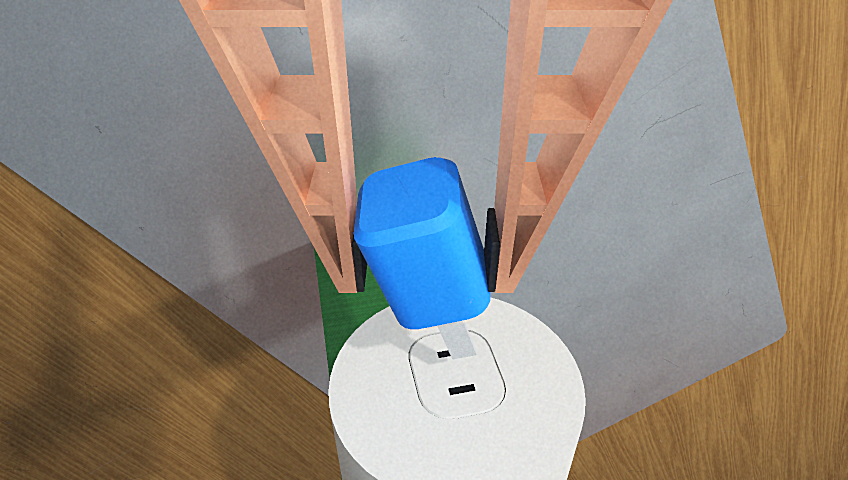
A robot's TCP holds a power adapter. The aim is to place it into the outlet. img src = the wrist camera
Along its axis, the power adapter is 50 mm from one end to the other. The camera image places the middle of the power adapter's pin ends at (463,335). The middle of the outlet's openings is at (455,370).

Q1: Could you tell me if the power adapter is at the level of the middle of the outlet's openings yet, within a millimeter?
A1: No

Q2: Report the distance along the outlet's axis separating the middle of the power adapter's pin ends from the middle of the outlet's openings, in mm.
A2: 11.7

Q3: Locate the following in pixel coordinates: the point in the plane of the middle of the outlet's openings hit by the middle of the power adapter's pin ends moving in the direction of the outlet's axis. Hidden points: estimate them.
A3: (461,364)

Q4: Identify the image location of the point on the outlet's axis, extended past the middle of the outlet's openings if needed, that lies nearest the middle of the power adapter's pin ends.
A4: (457,342)

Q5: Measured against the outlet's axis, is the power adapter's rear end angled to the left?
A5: Yes

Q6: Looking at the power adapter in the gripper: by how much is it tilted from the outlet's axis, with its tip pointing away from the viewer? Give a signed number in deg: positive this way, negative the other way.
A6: 5

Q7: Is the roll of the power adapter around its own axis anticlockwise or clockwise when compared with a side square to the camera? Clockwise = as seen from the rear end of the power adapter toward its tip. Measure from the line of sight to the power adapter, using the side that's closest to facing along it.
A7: Clockwise

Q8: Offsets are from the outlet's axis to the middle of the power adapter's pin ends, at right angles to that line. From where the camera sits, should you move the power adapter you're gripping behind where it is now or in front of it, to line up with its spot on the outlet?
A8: In front

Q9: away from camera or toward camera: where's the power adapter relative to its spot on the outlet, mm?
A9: away from camera, 2.3 mm

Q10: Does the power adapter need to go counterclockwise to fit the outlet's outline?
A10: Yes

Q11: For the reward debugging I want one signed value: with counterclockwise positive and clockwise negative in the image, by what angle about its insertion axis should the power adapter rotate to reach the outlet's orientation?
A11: 13°

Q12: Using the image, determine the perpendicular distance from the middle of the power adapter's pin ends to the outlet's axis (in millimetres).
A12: 2.8

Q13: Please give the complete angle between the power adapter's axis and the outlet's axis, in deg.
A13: 17
